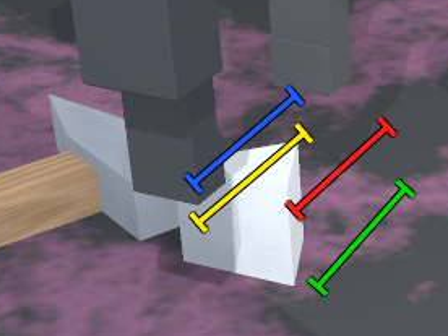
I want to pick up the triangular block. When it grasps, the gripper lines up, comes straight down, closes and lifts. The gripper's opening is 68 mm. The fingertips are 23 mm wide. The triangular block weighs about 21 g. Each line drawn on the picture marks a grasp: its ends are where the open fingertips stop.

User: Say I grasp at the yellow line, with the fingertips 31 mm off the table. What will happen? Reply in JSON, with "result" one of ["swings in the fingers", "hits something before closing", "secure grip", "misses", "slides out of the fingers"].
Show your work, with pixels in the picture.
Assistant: Open fingertips: [198, 222] and [303, 133]
Way in: clear.
The fingers overlap it by 6 mm from their tips.
Width at the pads: 29 mm
Once gripped, the pads press on it head-on.
Weight: about 21 g
Center of mass: [256, 212], 2 mm horizontally from the middle of where it's gripped
The pads can hold that.
Answer: {"result": "secure grip"}
